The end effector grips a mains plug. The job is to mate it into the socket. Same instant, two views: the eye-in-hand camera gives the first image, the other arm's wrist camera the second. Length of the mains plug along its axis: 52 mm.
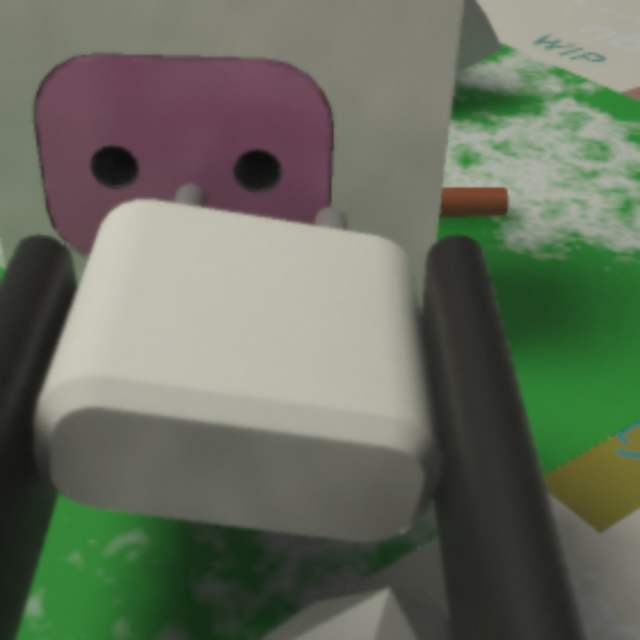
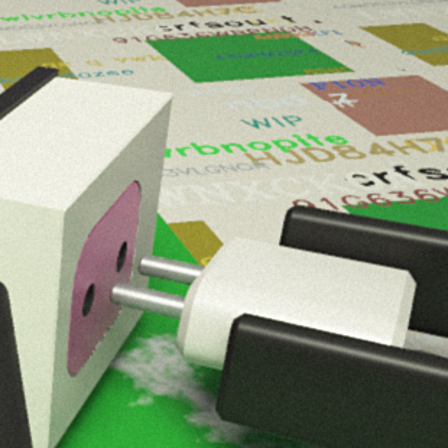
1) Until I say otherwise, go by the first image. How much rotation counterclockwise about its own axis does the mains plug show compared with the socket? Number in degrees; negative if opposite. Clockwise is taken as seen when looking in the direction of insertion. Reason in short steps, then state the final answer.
Across its tip, its midline runs from (176, 194) to (346, 221)
Matched to the socket, that would run from (176, 205) to (347, 210)
So it's rolled about 9° clockwise
Final answer: -9
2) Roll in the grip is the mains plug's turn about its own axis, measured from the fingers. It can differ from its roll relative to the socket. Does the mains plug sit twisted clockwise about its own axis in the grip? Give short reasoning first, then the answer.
Across its tip, its midline runs from (176, 194) to (346, 221)
Square in the fingers, that would run from (176, 208) to (347, 208)
So it's rolled about 10° clockwise
Final answer: Yes
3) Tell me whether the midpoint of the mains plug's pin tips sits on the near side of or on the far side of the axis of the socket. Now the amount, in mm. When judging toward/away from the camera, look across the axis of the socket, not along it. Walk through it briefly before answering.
The first image: tip at (262, 208), socket at (186, 169)
The second image: tip at (127, 277), socket at (105, 277)
Let g be the gap along the axis, d the offset away from the first image's camera, and s the offset to the right in the first image
s ≈ 10.8 mm
In the first image it looks 2.5 mm out along the axis: 0.46 g + 0.88 d - 0.08 s = 2.5
In the second image it looks 4.2 mm out along the axis: 0.97 g + 0.09 d + 0.23 s = 4.2
Solving: g = 1.5 mm, d = 3.0 mm
Final answer: Far side, 3.0 mm
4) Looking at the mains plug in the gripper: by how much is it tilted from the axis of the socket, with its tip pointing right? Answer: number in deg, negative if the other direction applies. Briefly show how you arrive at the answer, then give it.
Tip at (262, 208)
50 mm back along its center line: (238, 466)
If it were straight, that would be at (238, 466)
The difference has a component of 0.0 px left
At about 10.63 px/mm, that's 0.0 / 10.63 = 0.0 mm
Its back end leans asin(0.0 / 50) = 0° that way
Final answer: 0
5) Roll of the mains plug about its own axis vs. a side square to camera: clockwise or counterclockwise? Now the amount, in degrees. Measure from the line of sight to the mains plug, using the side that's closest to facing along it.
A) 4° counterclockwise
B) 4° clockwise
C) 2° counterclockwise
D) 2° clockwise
B
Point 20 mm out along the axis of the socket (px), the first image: (168, 247)
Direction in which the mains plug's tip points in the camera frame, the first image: [0.00, -0.58, 0.81]
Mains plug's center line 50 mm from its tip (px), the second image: (392, 336)
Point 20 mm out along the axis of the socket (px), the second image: (209, 301)
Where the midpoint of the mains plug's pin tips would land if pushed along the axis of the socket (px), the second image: (120, 276)
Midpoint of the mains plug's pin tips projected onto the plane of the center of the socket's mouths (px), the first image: (262, 203)
